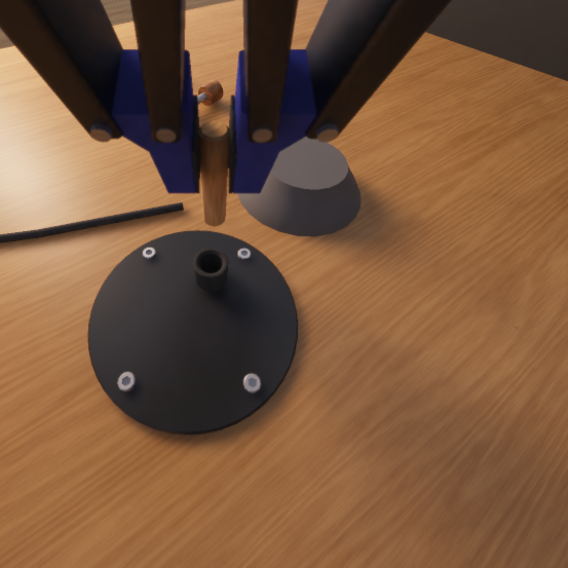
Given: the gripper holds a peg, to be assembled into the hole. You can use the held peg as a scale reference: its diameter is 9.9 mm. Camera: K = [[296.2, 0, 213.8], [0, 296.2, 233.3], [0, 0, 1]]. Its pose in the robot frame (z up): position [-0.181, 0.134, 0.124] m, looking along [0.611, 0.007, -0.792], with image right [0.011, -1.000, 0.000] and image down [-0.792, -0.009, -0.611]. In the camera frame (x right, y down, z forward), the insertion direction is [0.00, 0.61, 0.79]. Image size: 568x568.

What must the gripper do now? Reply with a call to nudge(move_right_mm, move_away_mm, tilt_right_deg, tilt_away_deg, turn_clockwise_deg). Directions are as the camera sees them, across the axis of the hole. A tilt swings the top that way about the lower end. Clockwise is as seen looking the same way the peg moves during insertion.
nudge(-1.6, -15.8, 0, 4, 0)
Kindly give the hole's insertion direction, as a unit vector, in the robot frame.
[0.00, 0.00, -1.00]
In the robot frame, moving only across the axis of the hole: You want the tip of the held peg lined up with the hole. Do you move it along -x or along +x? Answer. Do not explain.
-x
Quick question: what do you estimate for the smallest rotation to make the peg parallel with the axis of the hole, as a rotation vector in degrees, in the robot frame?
[0, 4, 0]
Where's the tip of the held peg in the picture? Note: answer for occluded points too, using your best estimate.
(214, 218)
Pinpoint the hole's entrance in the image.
(210, 261)
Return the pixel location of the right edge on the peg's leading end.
(223, 218)
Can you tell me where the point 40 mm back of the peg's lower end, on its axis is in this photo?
(214, 144)
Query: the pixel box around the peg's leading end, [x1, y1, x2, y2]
[205, 211, 223, 225]
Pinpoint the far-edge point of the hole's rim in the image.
(210, 252)
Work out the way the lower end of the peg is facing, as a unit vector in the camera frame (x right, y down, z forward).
[0.00, 0.56, 0.83]
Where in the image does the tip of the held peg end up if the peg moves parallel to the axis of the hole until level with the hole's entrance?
(214, 232)
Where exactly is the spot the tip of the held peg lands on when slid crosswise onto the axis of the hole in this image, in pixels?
(210, 248)
